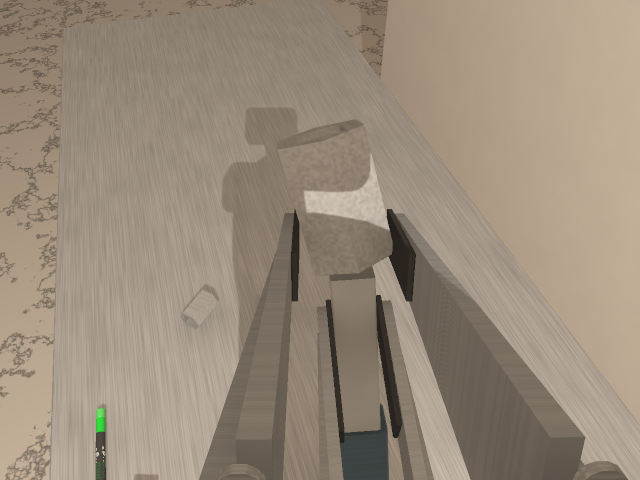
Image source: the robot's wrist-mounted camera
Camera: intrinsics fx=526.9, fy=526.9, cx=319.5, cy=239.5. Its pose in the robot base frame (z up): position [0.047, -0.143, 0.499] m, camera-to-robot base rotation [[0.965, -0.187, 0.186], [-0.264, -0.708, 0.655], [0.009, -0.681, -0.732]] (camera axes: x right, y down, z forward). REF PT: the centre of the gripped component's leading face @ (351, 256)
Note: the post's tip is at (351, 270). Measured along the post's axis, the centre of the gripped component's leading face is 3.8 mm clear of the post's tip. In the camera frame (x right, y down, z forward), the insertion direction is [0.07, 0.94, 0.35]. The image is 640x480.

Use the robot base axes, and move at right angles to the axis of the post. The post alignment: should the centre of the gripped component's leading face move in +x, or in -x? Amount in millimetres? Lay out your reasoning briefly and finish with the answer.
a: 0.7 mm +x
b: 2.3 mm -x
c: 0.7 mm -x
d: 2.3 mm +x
Move right ≈ -0.3 mm, along [0.96, -0.26, 0.09]
Move away from the camera ≈ -1.7 mm, along [0.27, 0.85, -0.45]
x: -0.3 × 0.96 + -1.7 × 0.27 = -0.7 mm
Answer: c
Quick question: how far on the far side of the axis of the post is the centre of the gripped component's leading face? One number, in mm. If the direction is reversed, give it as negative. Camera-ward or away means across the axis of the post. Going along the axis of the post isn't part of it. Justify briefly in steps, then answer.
Leading end at (351, 256), post at (351, 270)
Gap along the axis ≈ 3.8 mm
Pushed straight on, it lands at (352, 268)
Its miss has a component of 2.3 px away from the camera
Scale that way ≈ 1.39 px/mm
Offset = 2.3 / 1.39 = 1.7 mm
Answer: 1.7
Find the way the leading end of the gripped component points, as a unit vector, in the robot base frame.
[0.15, -0.49, -0.86]
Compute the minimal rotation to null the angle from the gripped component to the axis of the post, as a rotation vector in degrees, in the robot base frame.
[3, 10, -5]
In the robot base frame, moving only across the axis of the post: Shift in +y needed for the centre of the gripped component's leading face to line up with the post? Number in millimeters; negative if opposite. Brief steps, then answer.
Move right ≈ -0.3 mm, along [0.96, -0.26, 0.09]
Move away from the camera ≈ -1.7 mm, along [0.27, 0.85, -0.45]
y: -0.3 × -0.26 + -1.7 × 0.85 = -1.4 mm
Answer: -1.4
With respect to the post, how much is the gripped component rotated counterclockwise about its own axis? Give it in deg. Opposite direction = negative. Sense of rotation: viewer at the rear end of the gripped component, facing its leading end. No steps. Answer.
5
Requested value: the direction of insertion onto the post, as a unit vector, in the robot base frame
[-0.04, -0.45, -0.89]
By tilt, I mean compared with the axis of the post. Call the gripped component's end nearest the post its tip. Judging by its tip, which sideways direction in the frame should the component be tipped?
Left
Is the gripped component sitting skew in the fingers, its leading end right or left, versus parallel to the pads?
Right
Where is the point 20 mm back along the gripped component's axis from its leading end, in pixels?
(334, 191)
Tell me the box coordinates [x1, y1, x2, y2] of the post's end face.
[328, 260, 375, 281]
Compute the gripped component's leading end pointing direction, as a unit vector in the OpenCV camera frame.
[0.26, 0.90, 0.34]
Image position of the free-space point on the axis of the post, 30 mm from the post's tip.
(345, 168)
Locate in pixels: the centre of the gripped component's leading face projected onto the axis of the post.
(350, 258)
